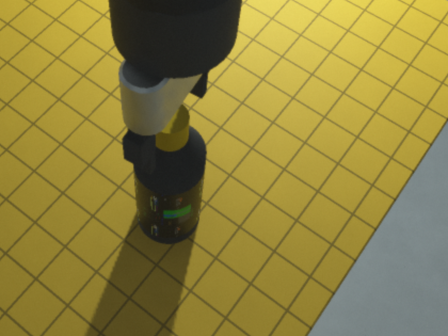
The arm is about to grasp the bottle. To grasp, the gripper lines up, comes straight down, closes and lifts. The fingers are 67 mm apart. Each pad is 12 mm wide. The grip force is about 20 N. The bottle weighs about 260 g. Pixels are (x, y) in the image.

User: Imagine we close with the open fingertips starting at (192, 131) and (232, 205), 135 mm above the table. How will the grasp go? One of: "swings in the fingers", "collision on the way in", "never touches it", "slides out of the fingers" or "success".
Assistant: collision on the way in
